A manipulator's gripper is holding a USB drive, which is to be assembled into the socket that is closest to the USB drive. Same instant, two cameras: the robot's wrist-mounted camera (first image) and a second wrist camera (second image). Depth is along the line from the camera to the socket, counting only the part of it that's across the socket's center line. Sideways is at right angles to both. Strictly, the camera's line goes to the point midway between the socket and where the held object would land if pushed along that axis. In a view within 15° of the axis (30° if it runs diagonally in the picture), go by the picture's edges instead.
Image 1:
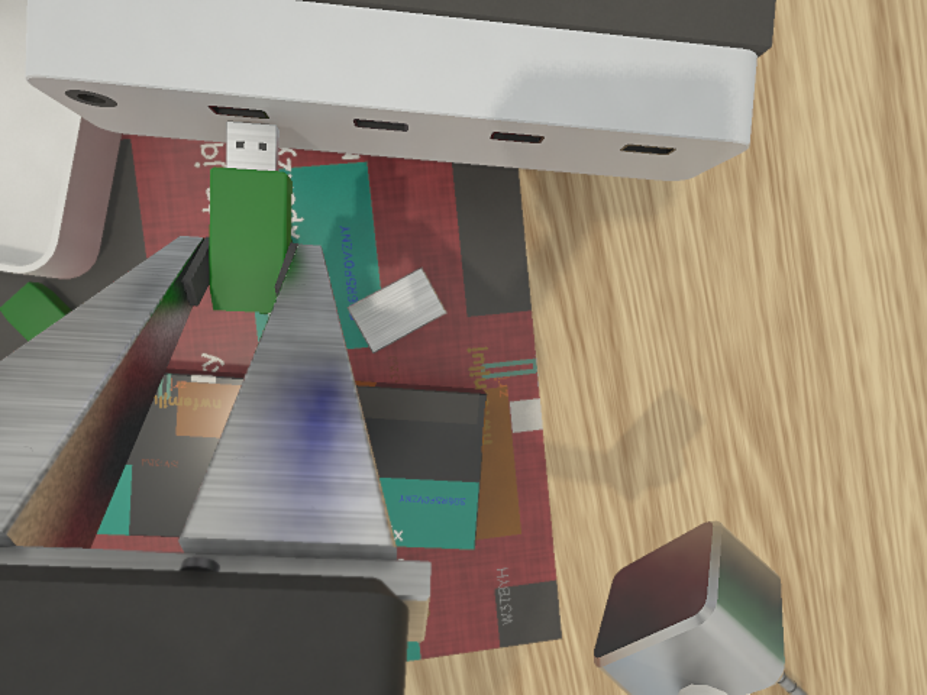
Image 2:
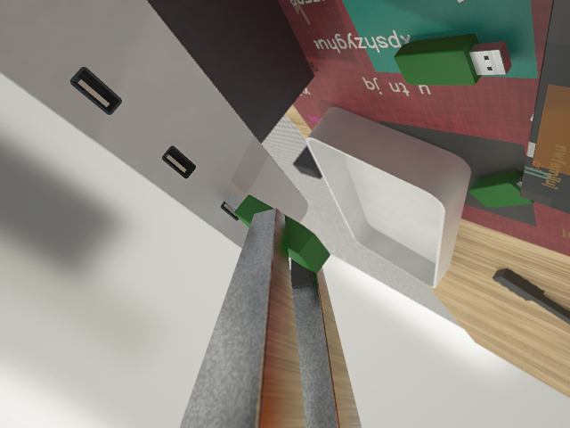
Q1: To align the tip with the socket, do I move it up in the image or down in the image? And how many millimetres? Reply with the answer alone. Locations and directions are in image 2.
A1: down, 2.1 mm
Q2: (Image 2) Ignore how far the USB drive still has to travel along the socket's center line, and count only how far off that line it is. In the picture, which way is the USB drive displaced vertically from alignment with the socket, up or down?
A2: Up
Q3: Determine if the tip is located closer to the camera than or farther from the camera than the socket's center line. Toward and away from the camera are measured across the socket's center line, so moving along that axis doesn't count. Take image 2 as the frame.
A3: closer
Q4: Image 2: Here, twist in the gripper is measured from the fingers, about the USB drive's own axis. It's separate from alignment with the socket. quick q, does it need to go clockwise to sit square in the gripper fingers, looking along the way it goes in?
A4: no
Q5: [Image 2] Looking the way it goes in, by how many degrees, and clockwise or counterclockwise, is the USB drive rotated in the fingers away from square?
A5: It's rotated 4° clockwise away from square.
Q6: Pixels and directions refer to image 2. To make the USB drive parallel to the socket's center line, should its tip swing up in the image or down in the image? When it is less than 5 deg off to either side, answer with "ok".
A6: ok
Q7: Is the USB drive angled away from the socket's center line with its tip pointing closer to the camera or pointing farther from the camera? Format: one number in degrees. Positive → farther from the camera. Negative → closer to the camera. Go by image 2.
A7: 1
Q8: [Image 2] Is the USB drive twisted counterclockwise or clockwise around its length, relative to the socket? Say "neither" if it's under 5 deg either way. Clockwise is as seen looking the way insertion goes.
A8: neither
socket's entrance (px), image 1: [239, 112]
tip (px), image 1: [253, 125]
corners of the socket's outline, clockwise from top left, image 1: [211, 106], [262, 111], [266, 117], [217, 113]
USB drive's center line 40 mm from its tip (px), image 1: [251, 283]
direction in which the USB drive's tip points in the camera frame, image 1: [0.04, -1.00, -0.07]
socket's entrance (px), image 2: [233, 208]
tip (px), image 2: [234, 204]
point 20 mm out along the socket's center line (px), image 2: [262, 228]
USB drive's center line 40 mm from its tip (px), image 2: [300, 245]
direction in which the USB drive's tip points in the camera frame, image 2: [-0.66, -0.39, 0.64]
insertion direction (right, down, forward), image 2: [-0.67, -0.41, 0.62]
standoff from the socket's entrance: 2.3 mm
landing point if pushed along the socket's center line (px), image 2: [231, 202]
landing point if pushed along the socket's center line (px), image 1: [254, 116]
